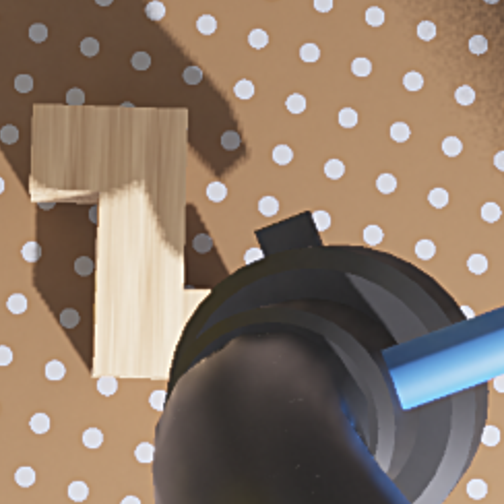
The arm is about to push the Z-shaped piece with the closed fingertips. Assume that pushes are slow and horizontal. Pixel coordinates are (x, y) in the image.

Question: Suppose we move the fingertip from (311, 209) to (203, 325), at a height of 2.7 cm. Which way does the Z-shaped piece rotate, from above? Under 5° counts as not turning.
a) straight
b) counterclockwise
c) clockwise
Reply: c
